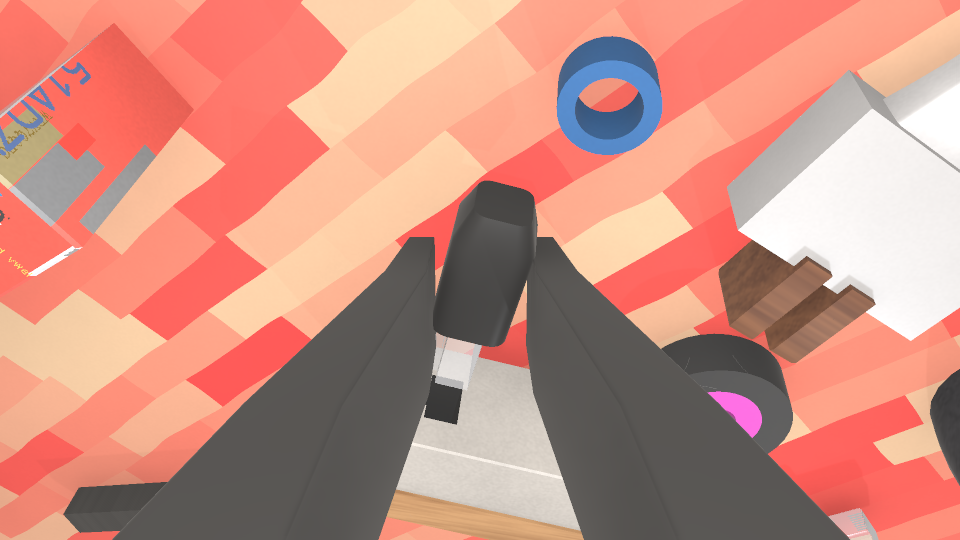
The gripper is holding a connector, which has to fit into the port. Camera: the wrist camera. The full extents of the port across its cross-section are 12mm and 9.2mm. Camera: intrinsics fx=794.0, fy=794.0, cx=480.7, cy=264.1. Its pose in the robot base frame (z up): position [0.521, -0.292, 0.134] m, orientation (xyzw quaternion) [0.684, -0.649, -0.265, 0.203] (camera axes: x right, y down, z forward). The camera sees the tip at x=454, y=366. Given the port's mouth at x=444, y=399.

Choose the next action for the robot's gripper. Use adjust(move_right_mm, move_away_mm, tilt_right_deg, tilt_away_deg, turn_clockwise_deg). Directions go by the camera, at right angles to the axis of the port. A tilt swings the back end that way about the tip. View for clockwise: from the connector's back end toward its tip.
adjust(0.0, 0.0, 0, 0, 0)
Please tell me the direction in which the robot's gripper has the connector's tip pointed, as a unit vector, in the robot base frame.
[-0.98, 0.21, 0.00]
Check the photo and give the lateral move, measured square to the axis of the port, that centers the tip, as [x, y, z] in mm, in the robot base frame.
[0.0, 0.0, 0.0]
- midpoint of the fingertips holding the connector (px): x=481, y=292
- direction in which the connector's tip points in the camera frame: [-0.23, 0.75, 0.63]
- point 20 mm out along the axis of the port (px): x=464, y=333
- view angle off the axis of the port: 41 degrees
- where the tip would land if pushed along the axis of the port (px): x=444, y=399
